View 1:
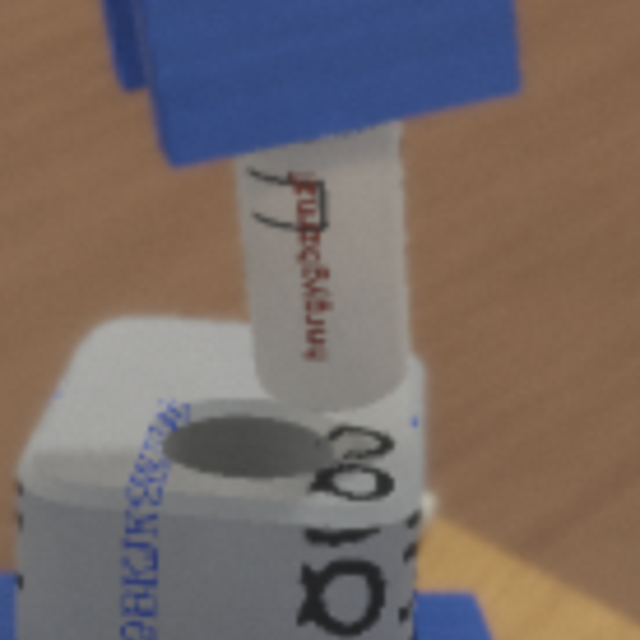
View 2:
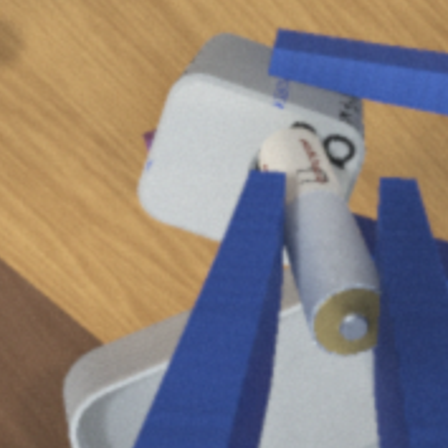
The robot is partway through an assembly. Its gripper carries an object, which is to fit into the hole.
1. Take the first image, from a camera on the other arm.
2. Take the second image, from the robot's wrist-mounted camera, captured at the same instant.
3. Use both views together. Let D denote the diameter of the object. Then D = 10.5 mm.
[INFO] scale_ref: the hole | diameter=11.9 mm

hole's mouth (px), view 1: (249, 436)
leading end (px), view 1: (332, 368)
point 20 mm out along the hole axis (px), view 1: (263, 152)
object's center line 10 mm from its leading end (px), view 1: (323, 244)
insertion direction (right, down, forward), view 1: [-0.04, 0.94, 0.34]
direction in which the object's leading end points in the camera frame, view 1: [0.10, 0.82, 0.57]
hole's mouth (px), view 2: (288, 178)
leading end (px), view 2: (290, 155)
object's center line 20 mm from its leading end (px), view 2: (314, 220)
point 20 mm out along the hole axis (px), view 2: (281, 221)
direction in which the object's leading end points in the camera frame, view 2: [-0.19, -0.34, 0.92]
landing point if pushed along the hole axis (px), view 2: (292, 146)
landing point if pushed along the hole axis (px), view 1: (328, 435)
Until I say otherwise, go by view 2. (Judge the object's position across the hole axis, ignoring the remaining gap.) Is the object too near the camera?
Yes
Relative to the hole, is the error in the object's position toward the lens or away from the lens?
Toward the lens
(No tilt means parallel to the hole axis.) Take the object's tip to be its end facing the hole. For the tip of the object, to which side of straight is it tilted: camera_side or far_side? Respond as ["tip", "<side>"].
["tip", "camera_side"]
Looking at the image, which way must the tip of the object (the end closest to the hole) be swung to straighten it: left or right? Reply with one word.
right
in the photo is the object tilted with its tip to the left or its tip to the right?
left
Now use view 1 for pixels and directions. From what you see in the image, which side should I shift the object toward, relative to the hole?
The left
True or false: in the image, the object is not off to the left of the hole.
True
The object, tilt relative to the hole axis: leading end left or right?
right
